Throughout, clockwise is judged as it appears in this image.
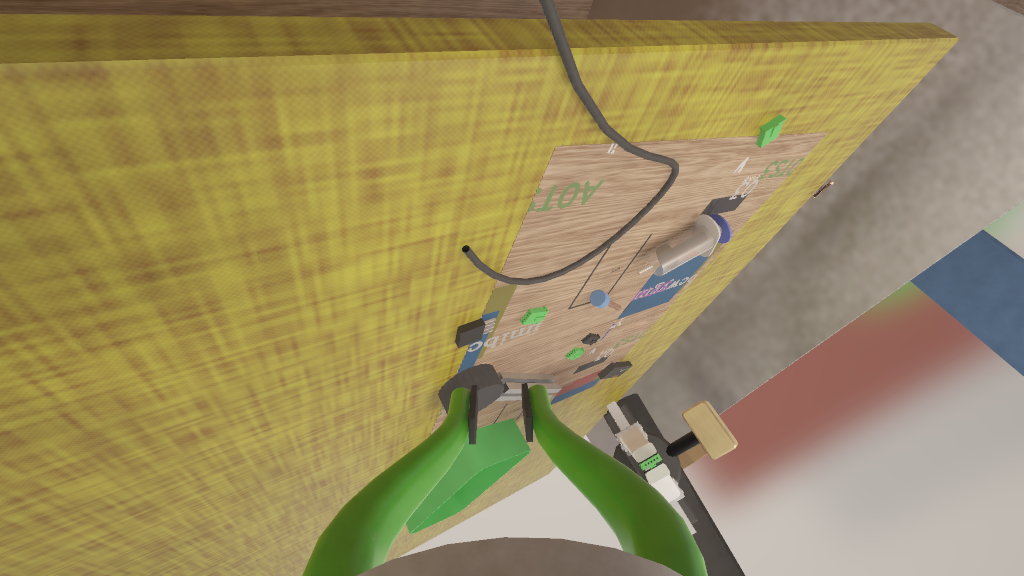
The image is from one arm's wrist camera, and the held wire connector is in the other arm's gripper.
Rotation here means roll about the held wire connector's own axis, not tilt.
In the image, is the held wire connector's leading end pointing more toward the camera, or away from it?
toward
